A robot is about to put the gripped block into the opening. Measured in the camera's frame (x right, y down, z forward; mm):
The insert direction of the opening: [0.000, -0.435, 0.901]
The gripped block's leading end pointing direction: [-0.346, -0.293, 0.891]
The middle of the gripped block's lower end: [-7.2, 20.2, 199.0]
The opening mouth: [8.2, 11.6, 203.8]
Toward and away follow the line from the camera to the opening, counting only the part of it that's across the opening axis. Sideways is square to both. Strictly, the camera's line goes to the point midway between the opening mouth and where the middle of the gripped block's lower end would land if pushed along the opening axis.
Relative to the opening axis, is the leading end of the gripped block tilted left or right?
left

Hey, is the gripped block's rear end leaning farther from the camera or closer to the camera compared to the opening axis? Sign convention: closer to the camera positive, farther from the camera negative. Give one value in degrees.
7

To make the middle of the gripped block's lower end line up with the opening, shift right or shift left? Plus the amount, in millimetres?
right, 15.4 mm

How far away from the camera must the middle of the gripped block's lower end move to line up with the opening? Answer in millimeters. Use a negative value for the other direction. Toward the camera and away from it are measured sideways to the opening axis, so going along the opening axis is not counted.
-5.6
